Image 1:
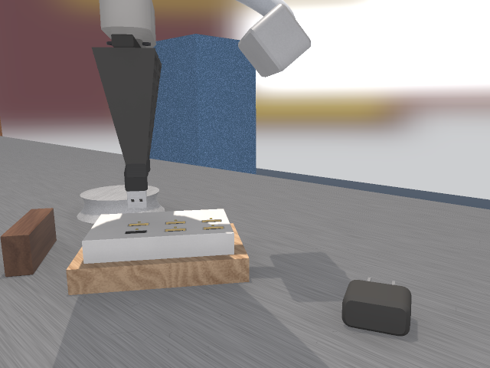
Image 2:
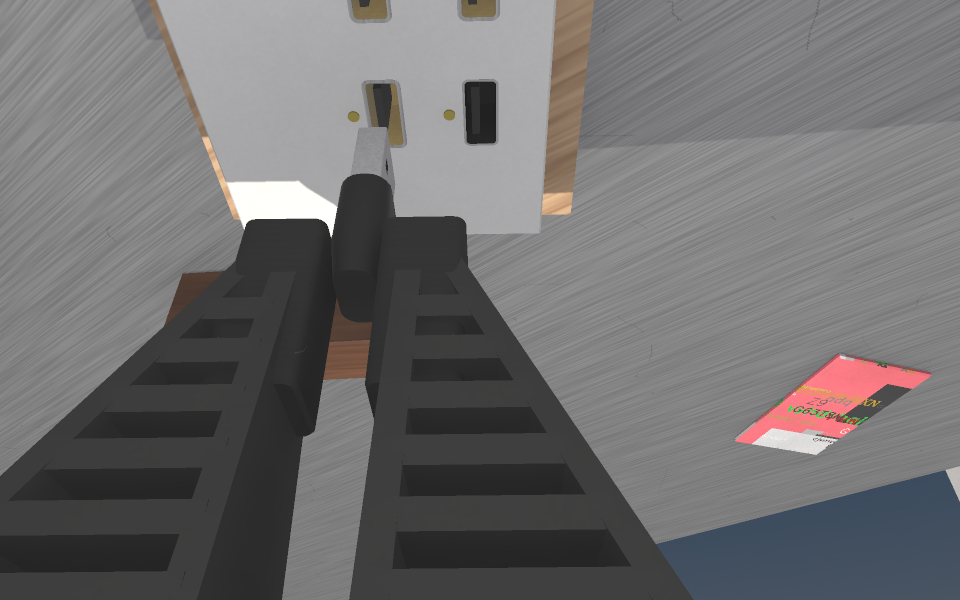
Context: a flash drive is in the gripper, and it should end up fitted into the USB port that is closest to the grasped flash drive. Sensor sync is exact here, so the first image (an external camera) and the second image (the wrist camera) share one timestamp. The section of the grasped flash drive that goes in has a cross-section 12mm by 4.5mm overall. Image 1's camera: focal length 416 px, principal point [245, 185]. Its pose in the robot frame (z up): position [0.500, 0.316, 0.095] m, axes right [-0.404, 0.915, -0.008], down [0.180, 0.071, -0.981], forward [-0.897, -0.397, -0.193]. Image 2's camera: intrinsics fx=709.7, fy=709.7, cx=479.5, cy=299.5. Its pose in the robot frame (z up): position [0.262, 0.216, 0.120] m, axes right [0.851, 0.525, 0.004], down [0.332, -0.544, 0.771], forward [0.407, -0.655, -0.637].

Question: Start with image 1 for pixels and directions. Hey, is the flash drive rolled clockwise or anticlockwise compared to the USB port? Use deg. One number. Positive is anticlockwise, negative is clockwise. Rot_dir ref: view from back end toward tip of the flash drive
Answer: 0
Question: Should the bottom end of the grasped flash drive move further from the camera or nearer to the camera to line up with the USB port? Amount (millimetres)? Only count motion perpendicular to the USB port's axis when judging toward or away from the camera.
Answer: Nearer, 0.3 mm
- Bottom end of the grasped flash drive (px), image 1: [137, 208]
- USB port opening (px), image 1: [138, 224]
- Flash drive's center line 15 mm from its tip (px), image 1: [136, 185]
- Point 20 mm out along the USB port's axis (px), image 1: [136, 194]
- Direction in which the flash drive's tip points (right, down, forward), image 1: [0.01, 0.98, 0.19]
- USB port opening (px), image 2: [385, 115]
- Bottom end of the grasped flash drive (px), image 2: [377, 156]
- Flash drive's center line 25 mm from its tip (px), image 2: [361, 271]
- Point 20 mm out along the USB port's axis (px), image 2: [374, 193]
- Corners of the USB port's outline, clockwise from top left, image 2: [364, 83], [396, 82], [403, 144], [374, 145]
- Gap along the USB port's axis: 11.1 mm
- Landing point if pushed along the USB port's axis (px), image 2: [383, 115]
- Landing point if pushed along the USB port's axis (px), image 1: [138, 224]
